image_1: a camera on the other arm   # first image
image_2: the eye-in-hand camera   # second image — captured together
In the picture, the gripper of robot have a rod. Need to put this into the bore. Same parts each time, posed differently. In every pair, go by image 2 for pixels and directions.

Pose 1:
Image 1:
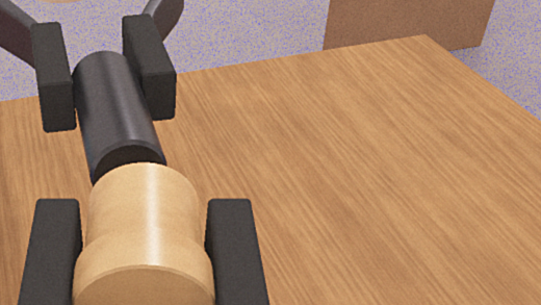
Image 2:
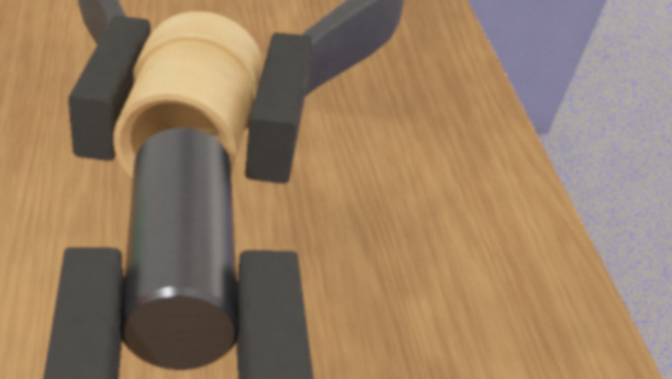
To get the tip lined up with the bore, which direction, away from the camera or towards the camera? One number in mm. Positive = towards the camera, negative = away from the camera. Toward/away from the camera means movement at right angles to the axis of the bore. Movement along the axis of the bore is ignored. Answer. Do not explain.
-3.0
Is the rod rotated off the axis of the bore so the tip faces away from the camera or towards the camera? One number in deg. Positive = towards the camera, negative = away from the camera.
-3
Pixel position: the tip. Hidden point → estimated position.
(182, 166)
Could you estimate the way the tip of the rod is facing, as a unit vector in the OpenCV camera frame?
[0.03, -0.70, 0.72]

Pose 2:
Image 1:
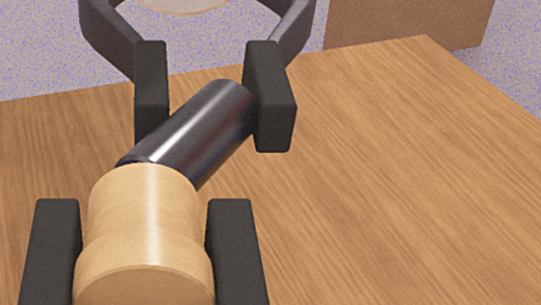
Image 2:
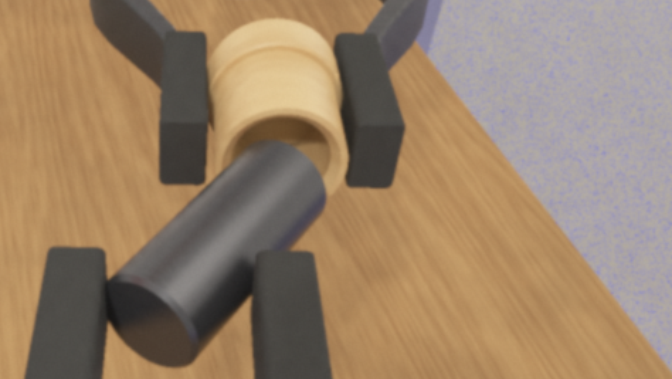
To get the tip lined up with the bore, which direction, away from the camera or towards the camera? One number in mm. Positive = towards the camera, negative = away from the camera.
0.1
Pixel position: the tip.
(283, 182)
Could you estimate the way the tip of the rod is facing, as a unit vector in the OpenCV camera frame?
[0.57, -0.59, 0.57]

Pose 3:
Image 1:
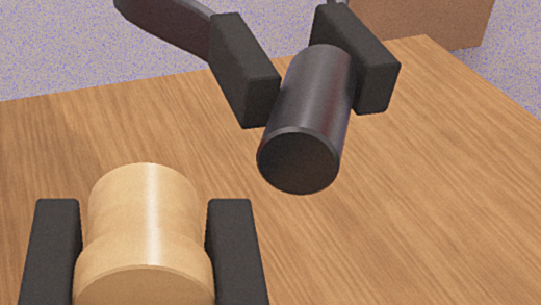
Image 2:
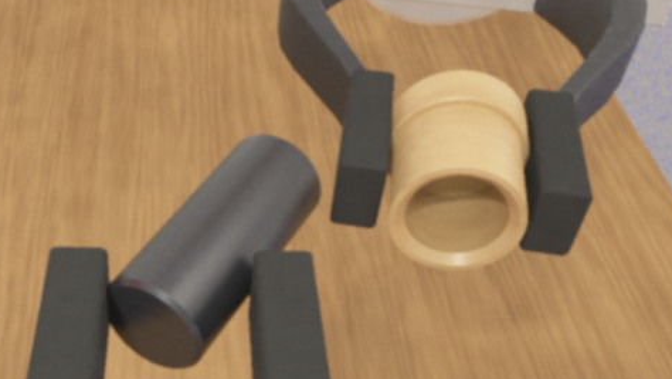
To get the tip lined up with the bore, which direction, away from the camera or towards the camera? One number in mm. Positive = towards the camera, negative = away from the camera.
-11.1
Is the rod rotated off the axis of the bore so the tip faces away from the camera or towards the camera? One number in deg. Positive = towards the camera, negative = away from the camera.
0
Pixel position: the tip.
(276, 175)
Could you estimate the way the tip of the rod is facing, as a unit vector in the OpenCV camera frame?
[0.53, -0.62, 0.57]

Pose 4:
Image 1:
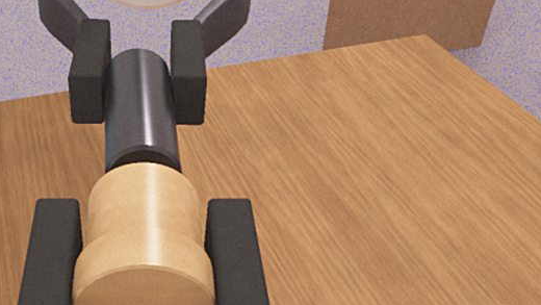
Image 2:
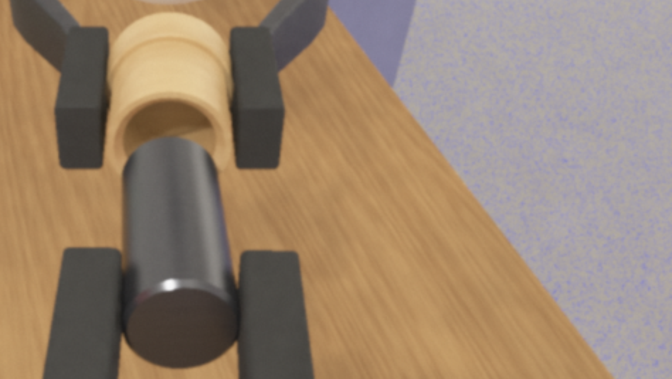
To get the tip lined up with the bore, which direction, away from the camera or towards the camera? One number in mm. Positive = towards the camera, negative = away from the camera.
0.1
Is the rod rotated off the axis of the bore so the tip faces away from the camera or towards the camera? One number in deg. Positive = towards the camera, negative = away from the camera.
-3
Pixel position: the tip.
(169, 177)
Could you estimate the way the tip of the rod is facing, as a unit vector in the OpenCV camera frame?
[-0.04, -0.64, 0.77]

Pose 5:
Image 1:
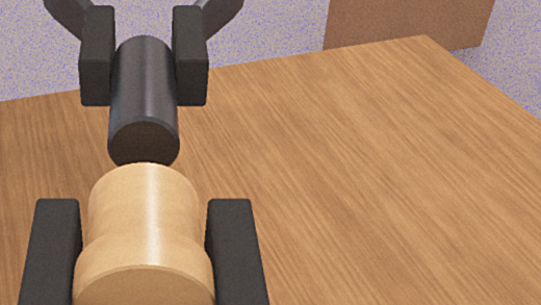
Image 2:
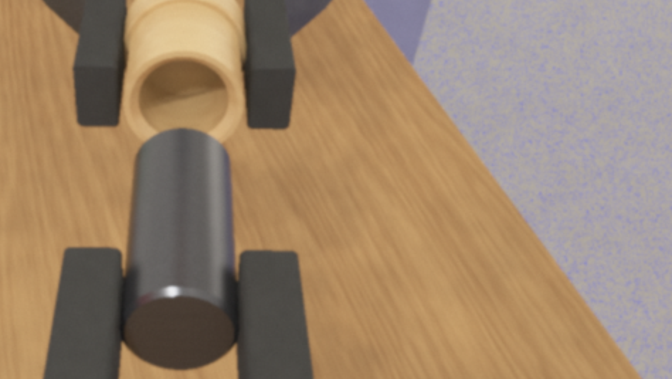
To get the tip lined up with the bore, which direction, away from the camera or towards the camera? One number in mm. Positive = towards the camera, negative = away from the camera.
0.0
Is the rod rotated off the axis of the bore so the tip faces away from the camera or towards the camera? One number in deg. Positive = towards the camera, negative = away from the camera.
0
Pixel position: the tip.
(182, 166)
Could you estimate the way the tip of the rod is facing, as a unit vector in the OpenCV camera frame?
[0.03, -0.70, 0.72]
